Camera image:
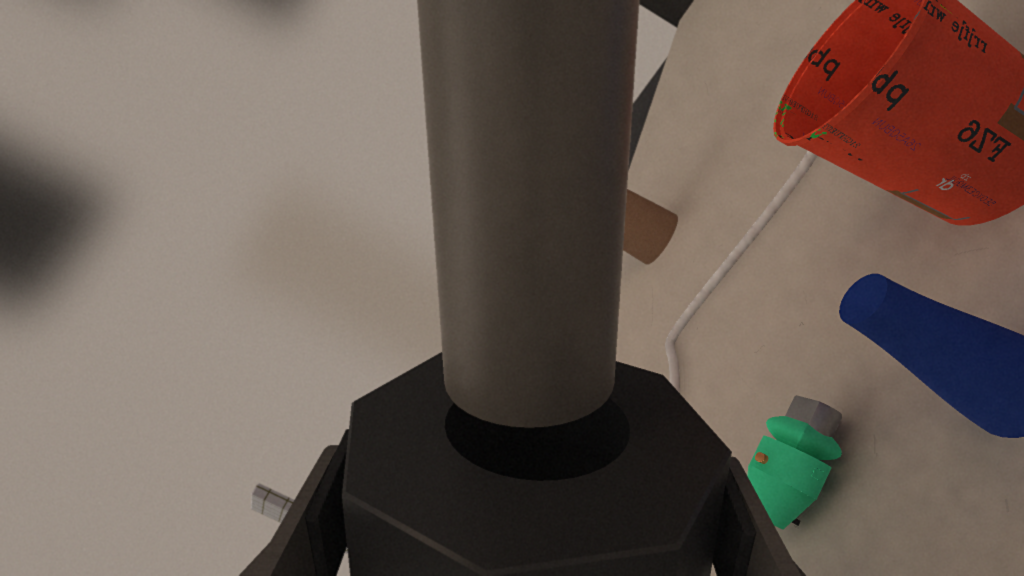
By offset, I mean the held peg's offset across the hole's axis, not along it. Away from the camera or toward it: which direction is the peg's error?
Away from the camera.

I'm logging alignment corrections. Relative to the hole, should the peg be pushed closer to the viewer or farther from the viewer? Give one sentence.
It should be pushed closer to the viewer.

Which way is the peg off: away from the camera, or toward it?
away

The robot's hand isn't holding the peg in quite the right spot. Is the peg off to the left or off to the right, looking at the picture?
It's off to the left.

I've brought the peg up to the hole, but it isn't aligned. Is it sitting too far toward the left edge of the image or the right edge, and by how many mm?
The left edge, 1.7 mm

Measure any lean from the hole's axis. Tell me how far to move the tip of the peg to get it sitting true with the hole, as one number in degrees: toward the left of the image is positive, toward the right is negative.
2°

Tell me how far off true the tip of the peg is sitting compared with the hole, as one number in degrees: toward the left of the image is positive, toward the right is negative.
-2°

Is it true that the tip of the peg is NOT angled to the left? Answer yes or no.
yes

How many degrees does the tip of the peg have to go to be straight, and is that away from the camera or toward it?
4°, toward the camera

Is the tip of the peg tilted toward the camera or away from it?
away

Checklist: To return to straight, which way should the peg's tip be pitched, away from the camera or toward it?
The tip should be pitched 4° toward the camera.
